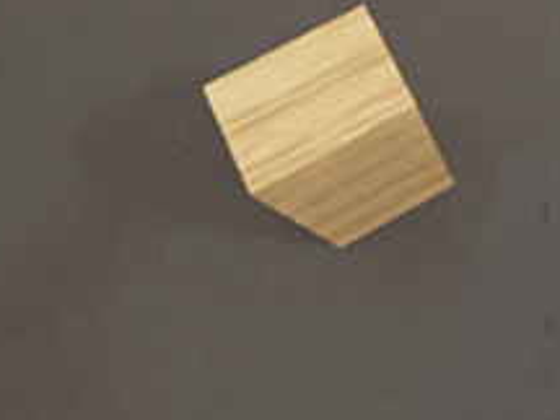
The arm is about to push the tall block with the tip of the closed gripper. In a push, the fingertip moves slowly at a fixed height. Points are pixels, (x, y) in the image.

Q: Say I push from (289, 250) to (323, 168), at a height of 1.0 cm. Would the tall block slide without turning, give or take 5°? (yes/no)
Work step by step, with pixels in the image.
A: In the image, it goes mostly up.
The center of mass is at (350, 143). Projected to the push's height, it's at (375, 171).
The push's line passes left of the center of mass.
Pushing up, left of the center of mass, turns it clockwise.
Answer: no
